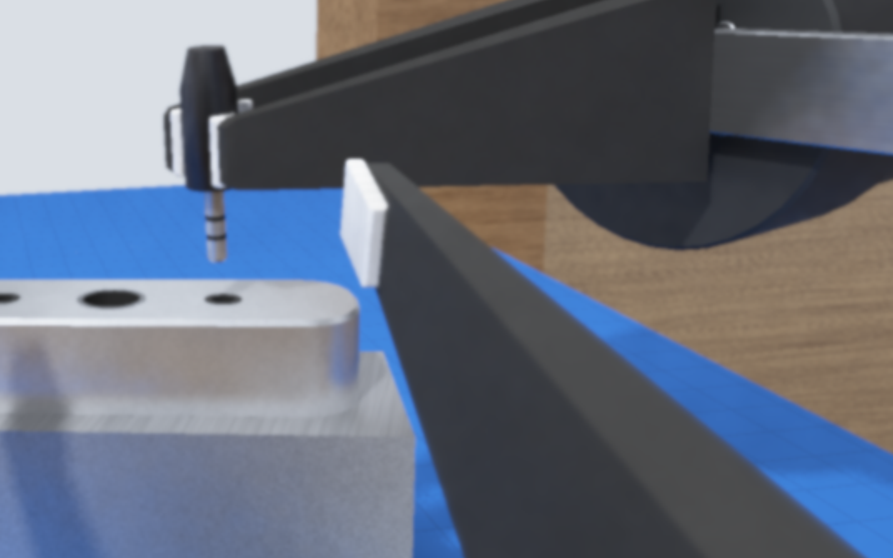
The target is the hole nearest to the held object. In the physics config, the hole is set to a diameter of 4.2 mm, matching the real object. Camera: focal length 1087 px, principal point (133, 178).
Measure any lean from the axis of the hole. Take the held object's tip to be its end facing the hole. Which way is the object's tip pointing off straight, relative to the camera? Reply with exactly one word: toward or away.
away
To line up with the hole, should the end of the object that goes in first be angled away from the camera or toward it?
toward
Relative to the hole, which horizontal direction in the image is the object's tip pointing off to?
Right
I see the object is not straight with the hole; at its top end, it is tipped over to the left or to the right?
It is tipped to the left.
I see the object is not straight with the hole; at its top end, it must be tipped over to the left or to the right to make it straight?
It must be tipped to the right.
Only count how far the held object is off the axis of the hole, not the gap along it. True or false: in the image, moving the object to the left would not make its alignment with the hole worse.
False
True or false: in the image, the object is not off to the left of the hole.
False
